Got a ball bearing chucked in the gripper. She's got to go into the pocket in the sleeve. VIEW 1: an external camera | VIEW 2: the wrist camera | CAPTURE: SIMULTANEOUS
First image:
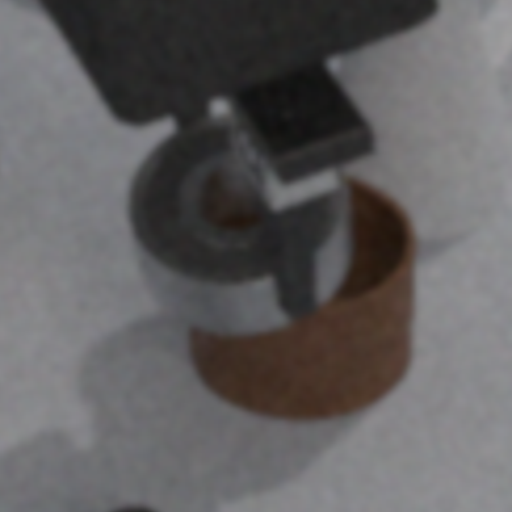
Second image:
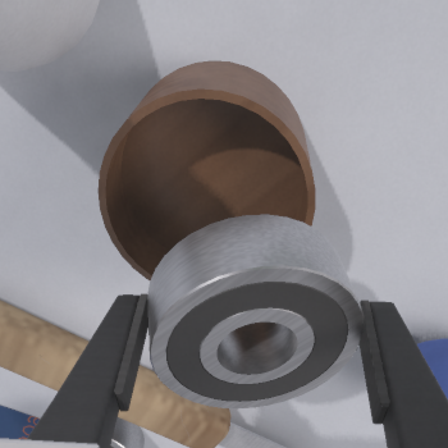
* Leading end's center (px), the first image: [244, 245]
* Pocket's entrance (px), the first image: [301, 239]
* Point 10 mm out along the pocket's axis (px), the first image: [301, 195]
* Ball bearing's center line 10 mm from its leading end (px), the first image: [238, 210]
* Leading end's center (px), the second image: [245, 298]
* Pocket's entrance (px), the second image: [205, 209]
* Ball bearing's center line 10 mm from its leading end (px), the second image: [253, 334]
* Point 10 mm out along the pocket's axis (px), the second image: [199, 232]
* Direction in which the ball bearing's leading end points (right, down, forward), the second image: [-0.10, -0.76, 0.64]
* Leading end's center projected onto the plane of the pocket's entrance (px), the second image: [246, 274]
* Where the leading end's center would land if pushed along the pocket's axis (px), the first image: [244, 285]
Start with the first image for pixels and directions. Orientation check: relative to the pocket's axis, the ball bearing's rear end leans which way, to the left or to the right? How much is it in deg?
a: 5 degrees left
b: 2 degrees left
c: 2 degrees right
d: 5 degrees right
a
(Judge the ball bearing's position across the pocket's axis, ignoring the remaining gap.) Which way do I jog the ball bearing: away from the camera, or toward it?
away
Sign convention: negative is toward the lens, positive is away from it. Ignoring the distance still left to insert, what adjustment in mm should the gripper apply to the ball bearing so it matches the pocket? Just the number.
13.6
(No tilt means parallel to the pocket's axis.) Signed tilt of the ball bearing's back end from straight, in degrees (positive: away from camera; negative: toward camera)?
-14°
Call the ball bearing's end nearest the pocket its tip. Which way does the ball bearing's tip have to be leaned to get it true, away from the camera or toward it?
Toward
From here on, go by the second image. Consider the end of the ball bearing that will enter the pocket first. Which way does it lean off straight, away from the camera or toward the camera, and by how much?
Toward the camera, 9°
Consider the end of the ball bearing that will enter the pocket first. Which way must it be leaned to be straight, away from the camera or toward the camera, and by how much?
Away from the camera, 9°
